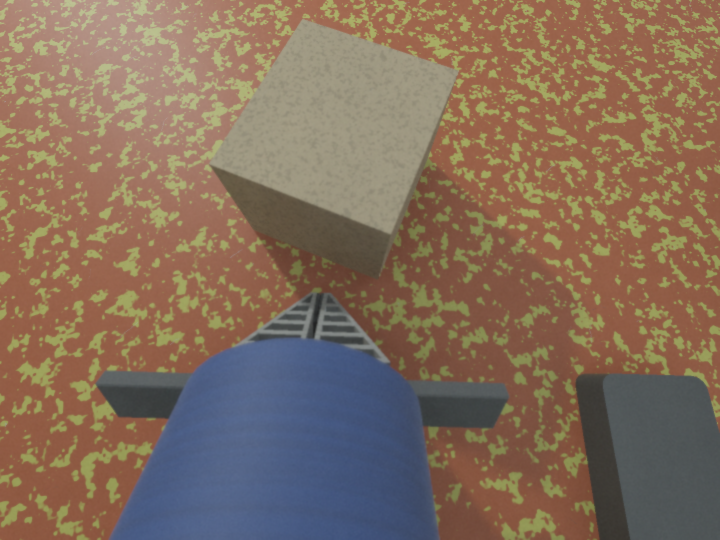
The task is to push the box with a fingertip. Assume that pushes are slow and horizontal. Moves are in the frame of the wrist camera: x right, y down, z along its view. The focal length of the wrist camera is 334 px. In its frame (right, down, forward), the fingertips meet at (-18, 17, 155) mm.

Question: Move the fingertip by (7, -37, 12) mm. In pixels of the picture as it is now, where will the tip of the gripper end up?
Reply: (338, 229)

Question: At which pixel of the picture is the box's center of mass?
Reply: (343, 160)

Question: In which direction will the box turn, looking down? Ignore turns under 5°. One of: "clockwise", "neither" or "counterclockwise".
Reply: neither
